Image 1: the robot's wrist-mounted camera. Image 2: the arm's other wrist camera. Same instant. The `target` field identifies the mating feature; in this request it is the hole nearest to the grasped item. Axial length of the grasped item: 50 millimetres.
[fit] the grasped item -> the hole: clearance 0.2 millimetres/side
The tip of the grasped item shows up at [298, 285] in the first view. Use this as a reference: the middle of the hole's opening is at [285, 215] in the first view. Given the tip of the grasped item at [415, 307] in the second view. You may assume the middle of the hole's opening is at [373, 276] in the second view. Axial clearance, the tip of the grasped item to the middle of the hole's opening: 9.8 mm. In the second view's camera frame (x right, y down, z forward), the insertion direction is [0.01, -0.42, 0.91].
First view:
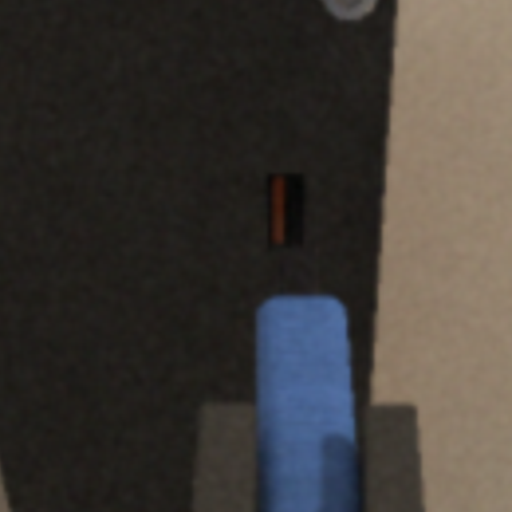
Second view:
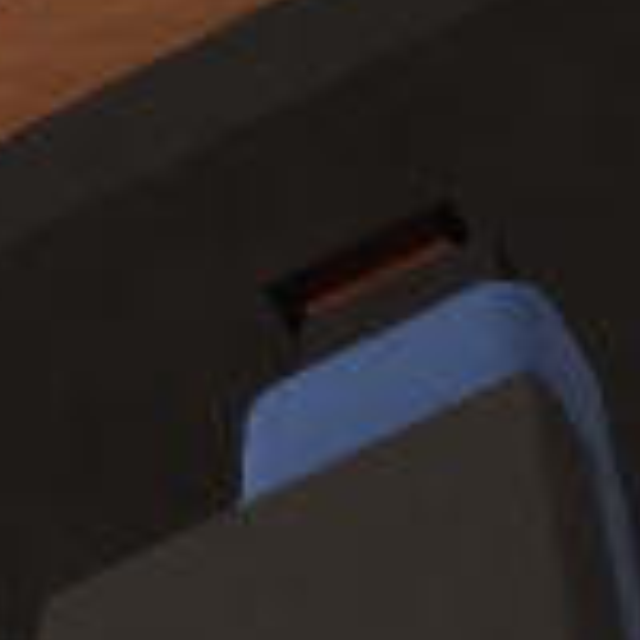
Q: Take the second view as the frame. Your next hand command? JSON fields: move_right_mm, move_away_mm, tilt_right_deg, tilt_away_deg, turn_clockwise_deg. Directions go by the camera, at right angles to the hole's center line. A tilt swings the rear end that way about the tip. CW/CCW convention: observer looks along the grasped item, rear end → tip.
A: {"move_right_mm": -2.2, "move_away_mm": 2.9, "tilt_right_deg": 1, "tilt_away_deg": 2, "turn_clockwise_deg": 1}
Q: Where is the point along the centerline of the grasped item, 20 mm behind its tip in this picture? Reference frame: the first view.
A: [303, 397]
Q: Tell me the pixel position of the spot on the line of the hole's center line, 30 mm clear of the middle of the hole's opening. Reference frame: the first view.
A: [281, 377]
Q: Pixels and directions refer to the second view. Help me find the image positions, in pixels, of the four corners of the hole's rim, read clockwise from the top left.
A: [260, 288], [448, 197], [486, 264], [300, 352]
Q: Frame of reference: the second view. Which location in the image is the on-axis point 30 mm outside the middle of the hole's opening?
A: [390, 554]
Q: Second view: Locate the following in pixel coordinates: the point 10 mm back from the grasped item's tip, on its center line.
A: [420, 391]
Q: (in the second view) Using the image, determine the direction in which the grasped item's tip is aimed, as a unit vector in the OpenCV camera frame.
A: [0.03, -0.39, 0.92]
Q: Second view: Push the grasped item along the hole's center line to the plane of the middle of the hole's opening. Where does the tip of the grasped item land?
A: [408, 229]
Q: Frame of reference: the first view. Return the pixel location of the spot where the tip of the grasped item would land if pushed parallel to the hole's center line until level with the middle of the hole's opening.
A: [299, 236]
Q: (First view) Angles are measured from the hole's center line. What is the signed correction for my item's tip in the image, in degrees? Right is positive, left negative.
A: 2°
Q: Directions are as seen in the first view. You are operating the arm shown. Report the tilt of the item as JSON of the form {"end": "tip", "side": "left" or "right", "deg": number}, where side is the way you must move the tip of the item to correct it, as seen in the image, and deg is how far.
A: {"end": "tip", "side": "right", "deg": 2}
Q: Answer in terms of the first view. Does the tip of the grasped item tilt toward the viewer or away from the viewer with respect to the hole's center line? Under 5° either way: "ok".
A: ok
